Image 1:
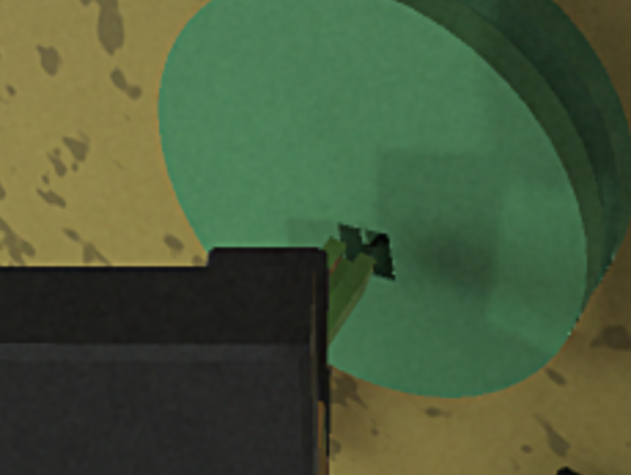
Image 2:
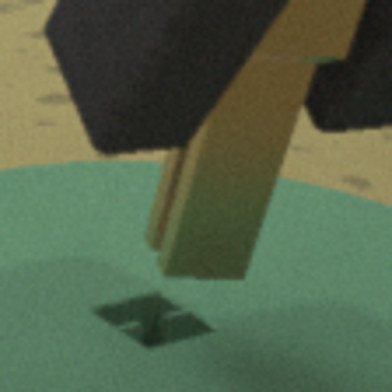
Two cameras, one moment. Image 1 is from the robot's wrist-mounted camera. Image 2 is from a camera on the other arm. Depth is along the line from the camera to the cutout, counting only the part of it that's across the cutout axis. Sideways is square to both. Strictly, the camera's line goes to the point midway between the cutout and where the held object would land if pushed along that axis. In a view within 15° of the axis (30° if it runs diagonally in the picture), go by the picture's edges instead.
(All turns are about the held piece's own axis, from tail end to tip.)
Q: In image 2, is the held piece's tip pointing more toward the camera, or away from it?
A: away

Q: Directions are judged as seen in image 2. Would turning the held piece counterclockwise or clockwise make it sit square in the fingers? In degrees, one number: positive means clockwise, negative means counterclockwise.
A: -15.1

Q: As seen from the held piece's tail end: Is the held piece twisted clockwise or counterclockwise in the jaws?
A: clockwise

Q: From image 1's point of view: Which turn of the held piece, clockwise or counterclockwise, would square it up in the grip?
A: counterclockwise

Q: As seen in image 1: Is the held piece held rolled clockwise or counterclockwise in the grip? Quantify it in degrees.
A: clockwise, 15.1°
